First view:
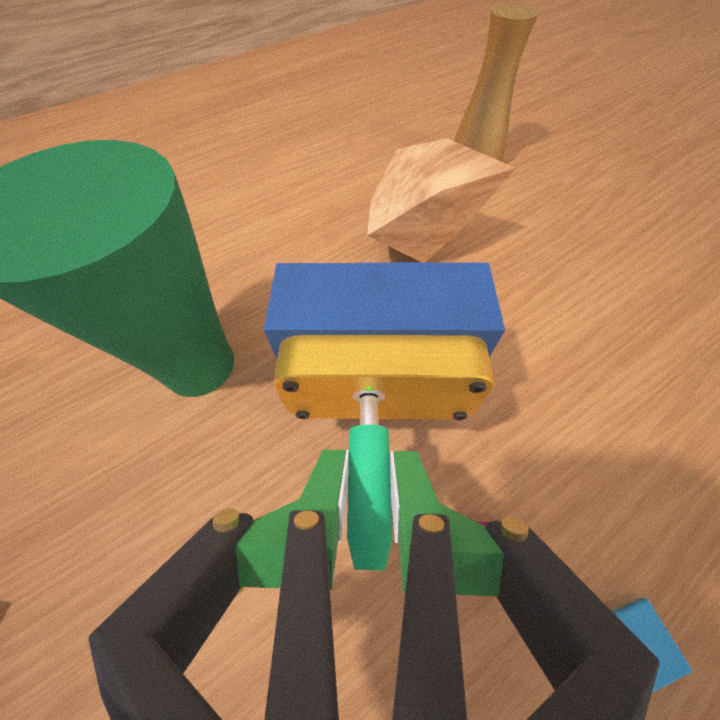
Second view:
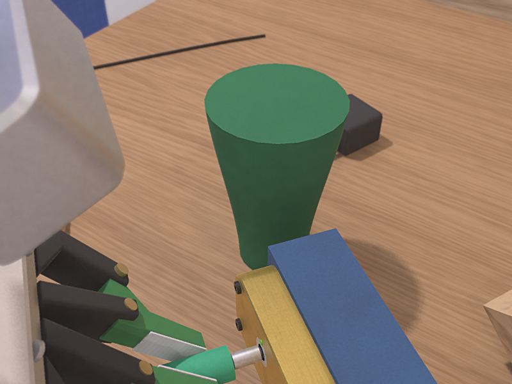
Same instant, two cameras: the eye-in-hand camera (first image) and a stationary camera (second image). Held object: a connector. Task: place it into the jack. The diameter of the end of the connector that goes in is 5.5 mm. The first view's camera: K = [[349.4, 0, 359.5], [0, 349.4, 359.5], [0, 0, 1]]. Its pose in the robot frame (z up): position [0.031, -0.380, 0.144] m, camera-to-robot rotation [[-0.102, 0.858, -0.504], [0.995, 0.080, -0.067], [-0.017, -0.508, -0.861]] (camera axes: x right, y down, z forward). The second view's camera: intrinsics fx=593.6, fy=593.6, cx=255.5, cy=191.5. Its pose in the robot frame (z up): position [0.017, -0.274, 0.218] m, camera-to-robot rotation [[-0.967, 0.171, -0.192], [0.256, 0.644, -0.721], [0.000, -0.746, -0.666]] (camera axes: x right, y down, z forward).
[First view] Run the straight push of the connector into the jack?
Yes. It's lined up and straight, so push it straight in.

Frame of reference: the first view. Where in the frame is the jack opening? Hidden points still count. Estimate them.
[368, 396]

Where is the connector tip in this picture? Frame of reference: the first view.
[368, 397]

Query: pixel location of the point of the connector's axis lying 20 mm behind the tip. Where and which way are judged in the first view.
[369, 462]

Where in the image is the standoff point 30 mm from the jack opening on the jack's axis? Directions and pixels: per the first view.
[368, 499]

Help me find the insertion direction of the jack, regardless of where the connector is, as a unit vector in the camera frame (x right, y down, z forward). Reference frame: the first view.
[0.01, -0.86, 0.51]

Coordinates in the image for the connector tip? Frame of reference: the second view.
[261, 352]

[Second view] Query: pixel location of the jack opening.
[261, 352]

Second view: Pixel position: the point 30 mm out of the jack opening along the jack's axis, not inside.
[174, 379]

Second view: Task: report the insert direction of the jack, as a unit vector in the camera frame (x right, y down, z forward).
[0.94, -0.23, 0.25]

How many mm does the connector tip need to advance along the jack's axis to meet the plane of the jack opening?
0.2 mm

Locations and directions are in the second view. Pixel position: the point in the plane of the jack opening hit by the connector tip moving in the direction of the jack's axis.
[261, 352]

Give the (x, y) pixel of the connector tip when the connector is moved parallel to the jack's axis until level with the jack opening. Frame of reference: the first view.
[368, 396]
